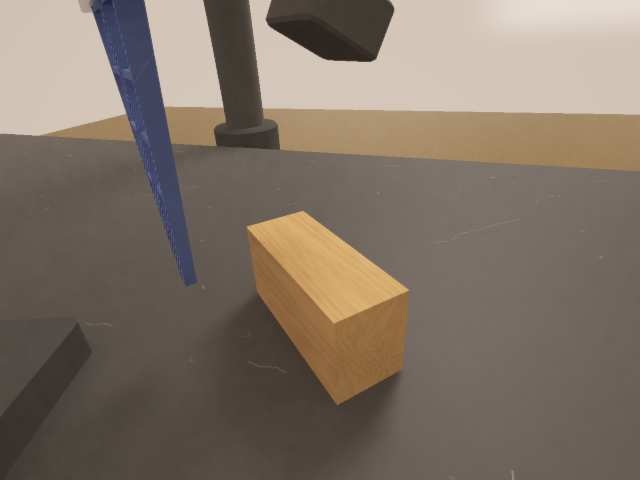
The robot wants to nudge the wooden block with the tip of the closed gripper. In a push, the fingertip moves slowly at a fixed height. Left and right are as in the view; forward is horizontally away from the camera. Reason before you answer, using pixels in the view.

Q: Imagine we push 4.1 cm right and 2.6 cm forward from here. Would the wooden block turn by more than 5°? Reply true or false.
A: Center of mass: [317, 291]
Path: [188, 279] to [286, 245]
Looking along the push, its line passes 2.6 cm left of the center of mass.
Pushing on the left turns it clockwise.
Answer: true
